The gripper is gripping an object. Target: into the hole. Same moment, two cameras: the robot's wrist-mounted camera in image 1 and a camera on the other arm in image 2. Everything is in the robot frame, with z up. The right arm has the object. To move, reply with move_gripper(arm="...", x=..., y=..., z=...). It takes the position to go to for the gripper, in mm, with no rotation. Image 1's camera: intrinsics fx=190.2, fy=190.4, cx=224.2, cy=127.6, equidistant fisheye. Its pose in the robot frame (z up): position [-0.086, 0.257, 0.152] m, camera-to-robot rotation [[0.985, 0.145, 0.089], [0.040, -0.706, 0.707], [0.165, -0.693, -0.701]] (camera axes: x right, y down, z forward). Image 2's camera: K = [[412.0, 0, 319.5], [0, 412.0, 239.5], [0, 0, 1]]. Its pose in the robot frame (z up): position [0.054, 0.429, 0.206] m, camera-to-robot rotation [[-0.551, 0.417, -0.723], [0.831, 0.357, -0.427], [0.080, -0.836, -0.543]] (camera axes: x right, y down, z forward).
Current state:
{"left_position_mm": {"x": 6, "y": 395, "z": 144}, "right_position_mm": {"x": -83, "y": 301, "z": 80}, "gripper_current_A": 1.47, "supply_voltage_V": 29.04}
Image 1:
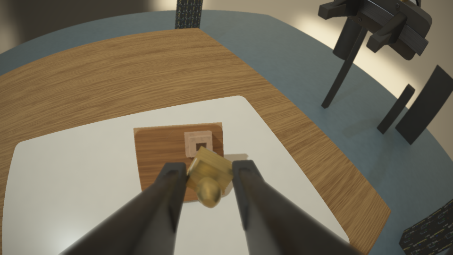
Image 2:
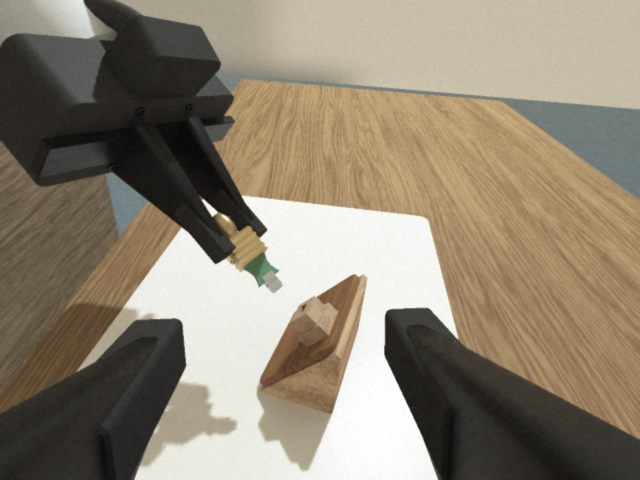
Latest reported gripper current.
1.47 A
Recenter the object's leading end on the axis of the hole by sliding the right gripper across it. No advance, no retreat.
move_gripper(arm="right", x=-85, y=301, z=80)
